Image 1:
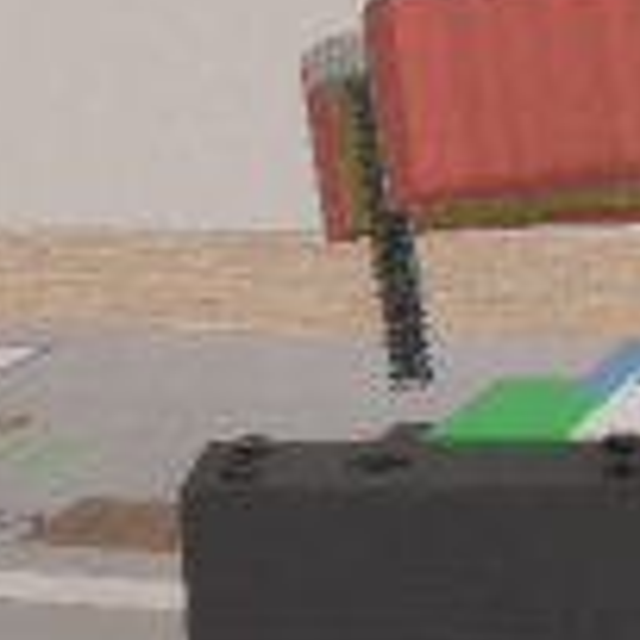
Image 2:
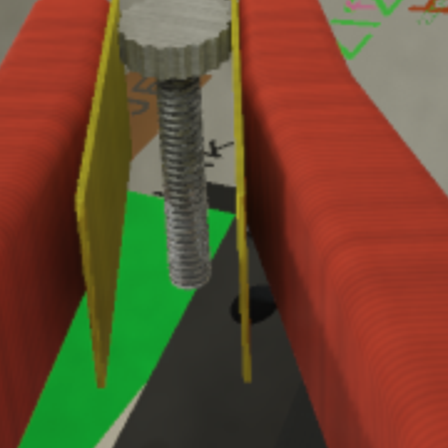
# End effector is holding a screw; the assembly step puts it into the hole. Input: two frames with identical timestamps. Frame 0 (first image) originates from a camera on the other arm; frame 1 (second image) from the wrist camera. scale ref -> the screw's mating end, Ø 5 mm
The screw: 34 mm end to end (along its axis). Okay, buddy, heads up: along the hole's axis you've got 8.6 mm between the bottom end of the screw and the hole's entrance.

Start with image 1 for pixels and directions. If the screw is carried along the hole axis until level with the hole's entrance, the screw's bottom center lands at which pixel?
x=416, y=472

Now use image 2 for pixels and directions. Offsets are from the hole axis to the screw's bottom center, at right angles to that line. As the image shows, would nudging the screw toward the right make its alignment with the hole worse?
No

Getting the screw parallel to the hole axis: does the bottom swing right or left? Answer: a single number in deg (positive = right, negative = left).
17

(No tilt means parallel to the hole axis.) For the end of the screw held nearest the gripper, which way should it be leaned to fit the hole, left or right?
left

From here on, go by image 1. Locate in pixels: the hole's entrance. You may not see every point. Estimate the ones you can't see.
x=378, y=463

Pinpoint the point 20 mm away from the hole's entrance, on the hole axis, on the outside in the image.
x=372, y=266

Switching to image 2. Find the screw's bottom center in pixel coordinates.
x=190, y=276

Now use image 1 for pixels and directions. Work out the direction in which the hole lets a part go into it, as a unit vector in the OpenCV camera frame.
[0.05, 0.96, 0.28]

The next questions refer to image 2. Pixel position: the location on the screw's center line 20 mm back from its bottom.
x=181, y=134

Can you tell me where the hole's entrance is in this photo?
x=255, y=304

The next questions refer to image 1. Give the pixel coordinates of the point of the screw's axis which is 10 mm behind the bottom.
x=399, y=286

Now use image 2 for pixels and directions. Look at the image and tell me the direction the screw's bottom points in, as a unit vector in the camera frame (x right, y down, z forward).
[0.03, 0.90, 0.44]

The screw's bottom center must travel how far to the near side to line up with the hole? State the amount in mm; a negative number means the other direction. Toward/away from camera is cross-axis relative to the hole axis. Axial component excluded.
-1

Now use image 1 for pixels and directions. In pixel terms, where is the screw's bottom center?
x=413, y=387

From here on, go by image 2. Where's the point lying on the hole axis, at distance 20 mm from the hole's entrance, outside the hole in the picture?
x=199, y=179

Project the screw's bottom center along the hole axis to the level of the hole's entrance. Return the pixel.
x=214, y=328

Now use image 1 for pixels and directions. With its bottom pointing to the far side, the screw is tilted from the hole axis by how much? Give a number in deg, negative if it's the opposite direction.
-16

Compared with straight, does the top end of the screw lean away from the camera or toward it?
away
